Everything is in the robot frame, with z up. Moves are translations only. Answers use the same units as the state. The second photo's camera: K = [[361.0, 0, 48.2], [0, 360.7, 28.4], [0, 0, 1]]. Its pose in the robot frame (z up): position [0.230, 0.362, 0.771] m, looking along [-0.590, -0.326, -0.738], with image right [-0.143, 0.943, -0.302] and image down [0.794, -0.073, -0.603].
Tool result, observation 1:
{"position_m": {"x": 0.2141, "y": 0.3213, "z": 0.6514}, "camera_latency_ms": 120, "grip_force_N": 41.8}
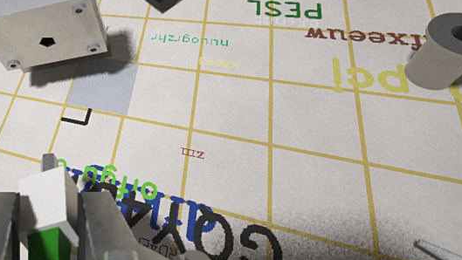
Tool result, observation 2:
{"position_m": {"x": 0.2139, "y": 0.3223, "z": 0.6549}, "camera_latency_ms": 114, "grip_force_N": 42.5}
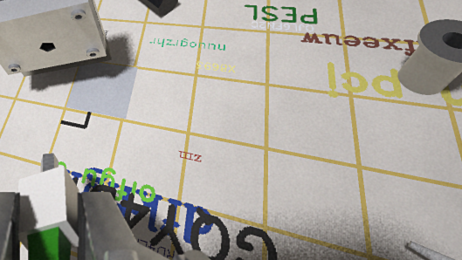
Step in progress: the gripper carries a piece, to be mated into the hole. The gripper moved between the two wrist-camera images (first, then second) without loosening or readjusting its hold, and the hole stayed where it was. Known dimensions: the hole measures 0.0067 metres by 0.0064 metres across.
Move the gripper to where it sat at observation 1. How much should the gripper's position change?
{"x": 0.0002, "y": -0.0010, "z": -0.0035}
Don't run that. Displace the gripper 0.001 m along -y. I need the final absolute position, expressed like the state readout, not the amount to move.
{"x": 0.2139, "y": 0.3213, "z": 0.6549}
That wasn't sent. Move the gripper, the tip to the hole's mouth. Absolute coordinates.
{"x": 0.1634, "y": 0.3134, "z": 0.6531}
